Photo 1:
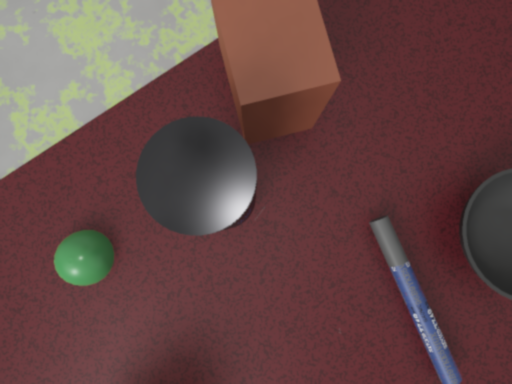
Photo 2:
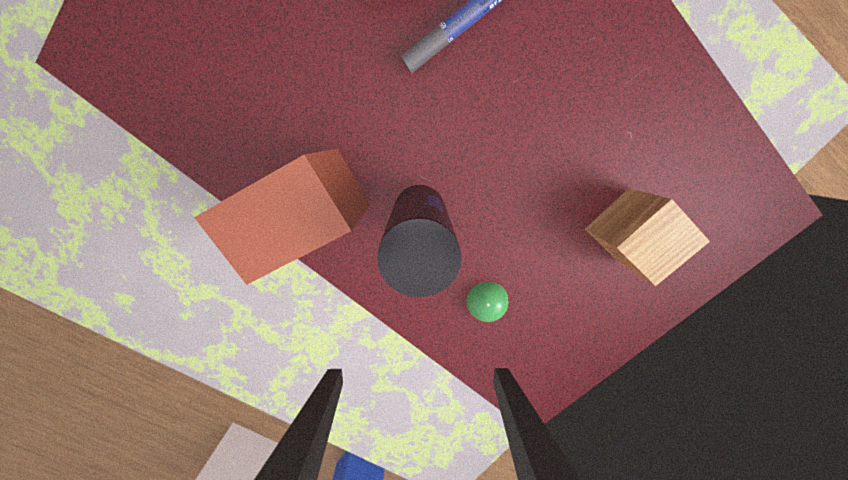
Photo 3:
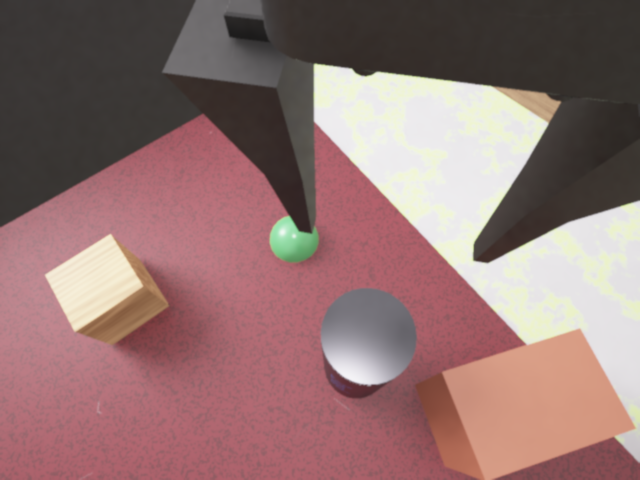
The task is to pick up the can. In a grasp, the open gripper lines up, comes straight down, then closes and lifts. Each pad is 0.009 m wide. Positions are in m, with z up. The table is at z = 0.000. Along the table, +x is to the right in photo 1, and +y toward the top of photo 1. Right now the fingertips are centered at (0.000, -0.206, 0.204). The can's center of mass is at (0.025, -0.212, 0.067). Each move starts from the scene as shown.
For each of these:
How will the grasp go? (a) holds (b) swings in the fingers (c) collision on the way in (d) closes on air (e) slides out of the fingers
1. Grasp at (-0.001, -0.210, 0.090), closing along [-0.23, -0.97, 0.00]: e
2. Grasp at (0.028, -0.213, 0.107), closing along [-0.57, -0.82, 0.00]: a
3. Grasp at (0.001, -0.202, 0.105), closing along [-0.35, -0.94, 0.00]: e
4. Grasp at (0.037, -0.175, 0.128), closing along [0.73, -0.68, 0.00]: d
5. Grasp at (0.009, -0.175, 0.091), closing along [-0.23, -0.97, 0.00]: c
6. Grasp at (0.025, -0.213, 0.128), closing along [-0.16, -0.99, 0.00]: a
